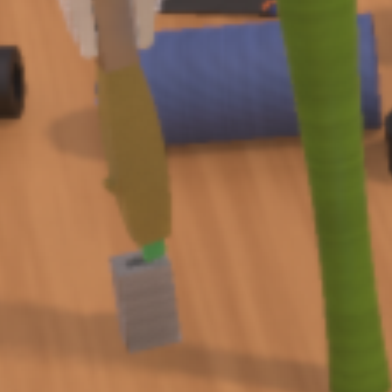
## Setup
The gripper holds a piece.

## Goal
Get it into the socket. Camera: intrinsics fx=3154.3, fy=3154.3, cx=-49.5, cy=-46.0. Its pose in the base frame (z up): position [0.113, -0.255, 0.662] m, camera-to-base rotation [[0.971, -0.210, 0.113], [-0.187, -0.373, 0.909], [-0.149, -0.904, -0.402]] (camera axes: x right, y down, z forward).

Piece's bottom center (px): (154, 257)
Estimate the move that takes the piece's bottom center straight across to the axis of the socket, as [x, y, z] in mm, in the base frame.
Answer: [-2.8, 1.8, 0.0]
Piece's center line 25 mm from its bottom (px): (135, 155)
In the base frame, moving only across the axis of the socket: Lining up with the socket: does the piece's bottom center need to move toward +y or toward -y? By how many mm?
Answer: 1.8 mm +y
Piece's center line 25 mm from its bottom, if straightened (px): (139, 152)
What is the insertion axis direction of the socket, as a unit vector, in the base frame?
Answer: [0.00, 0.00, -1.00]
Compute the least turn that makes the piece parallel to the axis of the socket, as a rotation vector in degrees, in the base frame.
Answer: [-2, 2, 0]
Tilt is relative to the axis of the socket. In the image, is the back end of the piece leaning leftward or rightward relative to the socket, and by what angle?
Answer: Leftward, 2°
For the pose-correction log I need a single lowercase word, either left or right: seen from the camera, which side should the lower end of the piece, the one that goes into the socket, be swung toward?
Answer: left
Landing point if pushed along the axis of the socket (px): (154, 261)
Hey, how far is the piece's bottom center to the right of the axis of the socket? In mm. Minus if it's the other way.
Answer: 3.0
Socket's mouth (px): (139, 260)
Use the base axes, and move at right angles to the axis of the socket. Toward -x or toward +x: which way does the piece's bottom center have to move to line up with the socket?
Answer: -x
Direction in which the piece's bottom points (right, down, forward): [0.18, 0.88, 0.44]
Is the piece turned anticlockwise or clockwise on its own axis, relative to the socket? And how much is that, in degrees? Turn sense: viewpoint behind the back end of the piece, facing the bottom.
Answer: Hard to tell from this view: probably between 7° clockwise and 58° anticlockwise. I'd look again from closer, or from another side.
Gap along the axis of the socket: 1.0 mm
